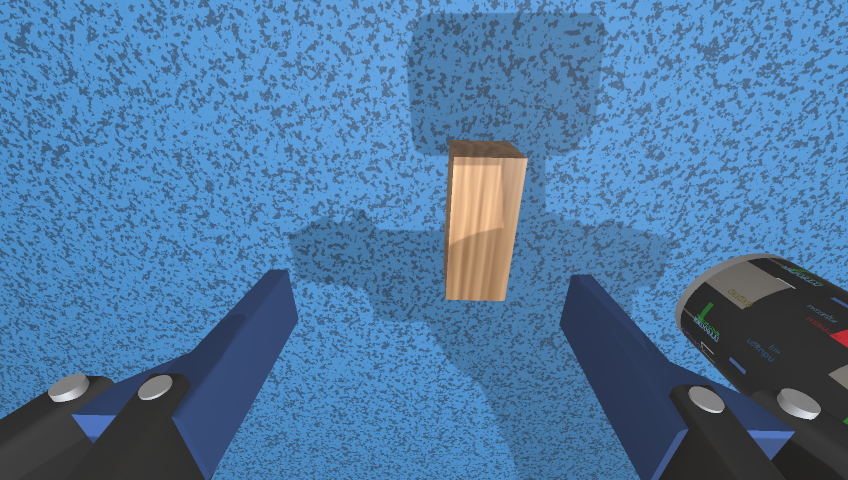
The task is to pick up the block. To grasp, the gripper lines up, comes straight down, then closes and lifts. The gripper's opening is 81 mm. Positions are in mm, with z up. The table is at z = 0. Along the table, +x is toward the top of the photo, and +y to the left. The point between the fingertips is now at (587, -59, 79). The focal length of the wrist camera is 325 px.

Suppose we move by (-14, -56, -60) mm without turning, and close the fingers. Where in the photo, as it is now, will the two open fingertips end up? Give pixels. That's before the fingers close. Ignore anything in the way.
(462, 246) and (632, 249)

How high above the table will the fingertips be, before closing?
20 mm

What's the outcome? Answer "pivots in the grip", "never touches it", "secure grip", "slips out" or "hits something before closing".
hits something before closing
